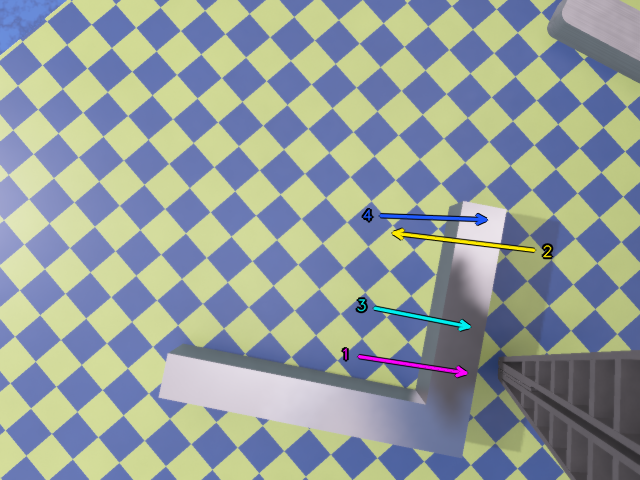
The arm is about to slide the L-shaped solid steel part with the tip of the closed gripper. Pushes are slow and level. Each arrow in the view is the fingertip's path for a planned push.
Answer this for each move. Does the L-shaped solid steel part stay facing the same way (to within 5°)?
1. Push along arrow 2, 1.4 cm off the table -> No
